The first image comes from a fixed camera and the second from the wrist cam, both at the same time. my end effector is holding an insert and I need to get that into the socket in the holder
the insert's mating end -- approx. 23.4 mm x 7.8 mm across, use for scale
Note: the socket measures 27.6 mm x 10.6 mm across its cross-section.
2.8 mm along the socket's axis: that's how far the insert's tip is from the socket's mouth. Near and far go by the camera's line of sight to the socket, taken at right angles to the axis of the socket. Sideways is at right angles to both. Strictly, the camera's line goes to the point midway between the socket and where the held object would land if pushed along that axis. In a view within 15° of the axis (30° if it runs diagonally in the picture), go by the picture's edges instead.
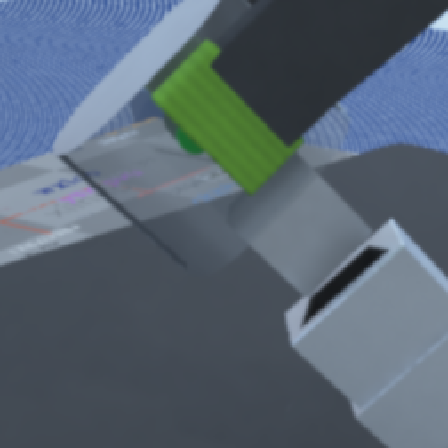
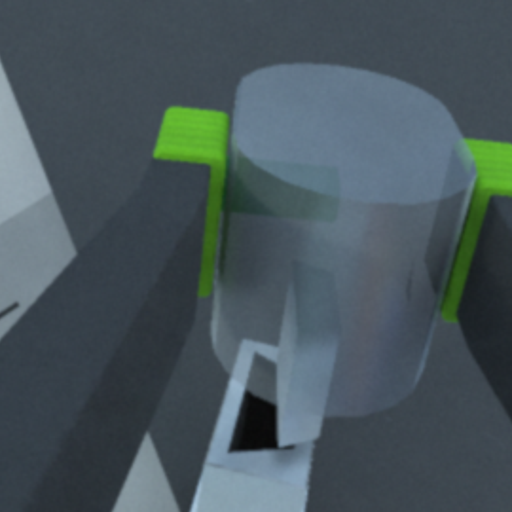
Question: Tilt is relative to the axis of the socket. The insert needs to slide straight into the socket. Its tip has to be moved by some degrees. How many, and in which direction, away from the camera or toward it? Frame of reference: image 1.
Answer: 2 degrees, toward the camera.

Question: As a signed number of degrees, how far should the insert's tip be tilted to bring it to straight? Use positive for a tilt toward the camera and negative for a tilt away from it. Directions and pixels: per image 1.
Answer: +2°

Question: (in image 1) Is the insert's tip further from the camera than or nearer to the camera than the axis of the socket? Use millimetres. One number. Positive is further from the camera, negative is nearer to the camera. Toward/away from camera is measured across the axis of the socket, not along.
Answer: 4.5

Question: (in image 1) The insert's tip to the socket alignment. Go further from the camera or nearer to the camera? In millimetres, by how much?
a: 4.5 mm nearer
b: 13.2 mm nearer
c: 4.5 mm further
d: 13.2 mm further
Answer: a

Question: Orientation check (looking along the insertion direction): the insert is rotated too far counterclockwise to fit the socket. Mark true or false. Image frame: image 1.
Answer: True

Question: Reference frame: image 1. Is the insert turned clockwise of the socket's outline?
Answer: No.

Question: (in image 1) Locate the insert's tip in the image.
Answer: [336, 261]

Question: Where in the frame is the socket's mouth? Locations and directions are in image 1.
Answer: [341, 280]

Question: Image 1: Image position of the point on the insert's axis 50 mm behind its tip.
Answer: [182, 108]

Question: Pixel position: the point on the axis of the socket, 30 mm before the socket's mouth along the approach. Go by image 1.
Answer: [252, 191]

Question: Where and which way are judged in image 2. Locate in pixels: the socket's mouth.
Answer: [271, 404]

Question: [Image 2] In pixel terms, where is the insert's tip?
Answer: [296, 406]

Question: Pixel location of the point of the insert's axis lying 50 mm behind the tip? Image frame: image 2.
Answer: [336, 187]

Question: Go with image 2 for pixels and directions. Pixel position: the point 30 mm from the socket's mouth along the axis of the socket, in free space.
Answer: [296, 285]

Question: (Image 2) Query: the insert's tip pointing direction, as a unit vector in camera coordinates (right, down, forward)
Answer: [-0.12, 0.88, 0.45]

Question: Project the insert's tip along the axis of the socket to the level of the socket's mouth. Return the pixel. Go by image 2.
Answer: [293, 416]

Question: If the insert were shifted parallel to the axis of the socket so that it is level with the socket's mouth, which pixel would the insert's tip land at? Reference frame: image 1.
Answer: [344, 269]
